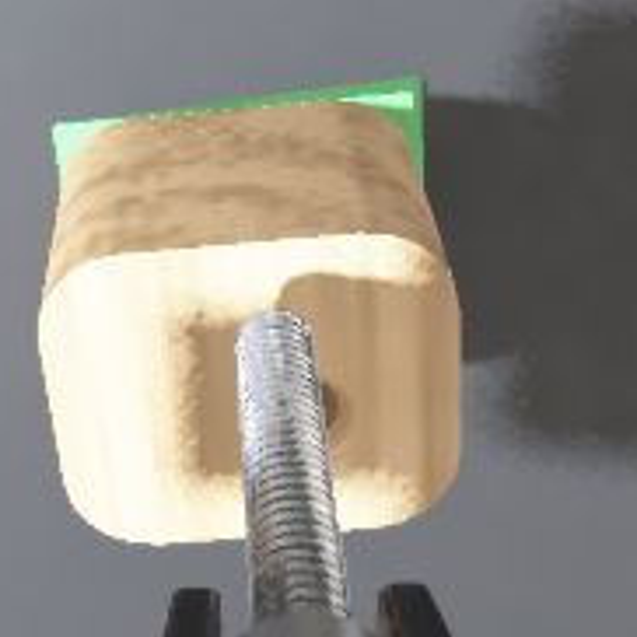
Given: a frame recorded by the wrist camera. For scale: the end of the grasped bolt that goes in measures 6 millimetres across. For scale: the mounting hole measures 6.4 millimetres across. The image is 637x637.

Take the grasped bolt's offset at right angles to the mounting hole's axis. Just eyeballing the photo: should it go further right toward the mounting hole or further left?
It should go further right.
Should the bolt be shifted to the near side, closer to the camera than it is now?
No
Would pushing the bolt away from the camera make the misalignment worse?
No
